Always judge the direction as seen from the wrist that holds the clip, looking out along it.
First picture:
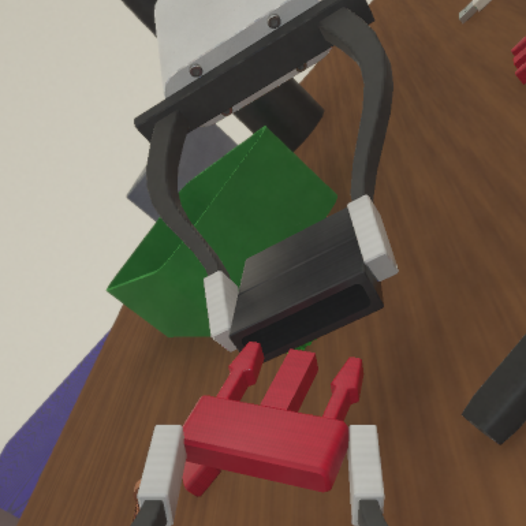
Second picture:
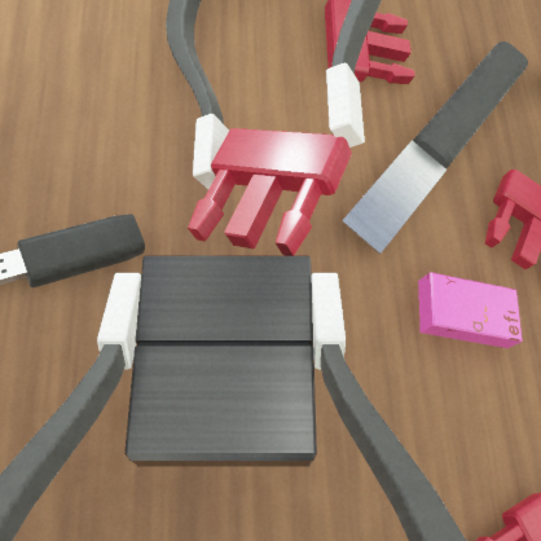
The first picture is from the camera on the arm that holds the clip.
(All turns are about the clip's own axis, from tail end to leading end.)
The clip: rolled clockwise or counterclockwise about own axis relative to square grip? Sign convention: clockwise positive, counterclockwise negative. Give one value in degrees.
-9
